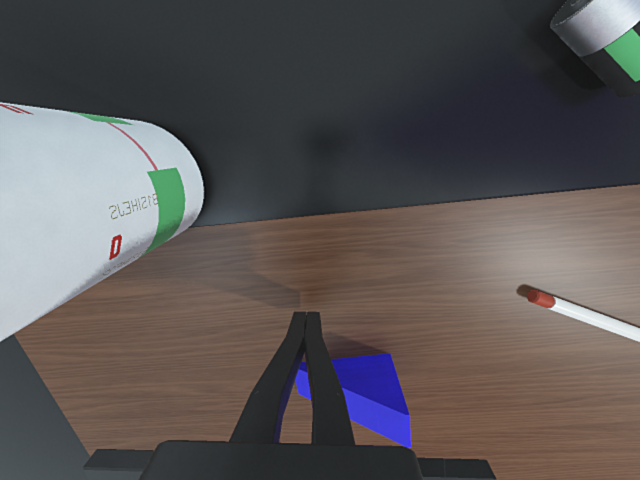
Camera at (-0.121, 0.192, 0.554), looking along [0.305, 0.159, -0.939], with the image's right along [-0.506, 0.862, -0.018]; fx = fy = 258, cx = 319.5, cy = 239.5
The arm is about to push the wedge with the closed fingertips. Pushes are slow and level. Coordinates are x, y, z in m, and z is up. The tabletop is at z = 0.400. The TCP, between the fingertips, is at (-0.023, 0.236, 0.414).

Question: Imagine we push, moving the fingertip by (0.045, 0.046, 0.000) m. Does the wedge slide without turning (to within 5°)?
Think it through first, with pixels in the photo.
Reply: The push goes from (306, 320) to (331, 391).
In the photo, it goes mostly down.
The center of mass is at (359, 389).
The push's line passes left of the center of mass.
Pushing down, left of the center of mass, turns it counterclockwise.
Answer: No

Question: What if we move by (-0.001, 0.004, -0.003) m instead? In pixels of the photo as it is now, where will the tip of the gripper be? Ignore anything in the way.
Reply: (313, 319)
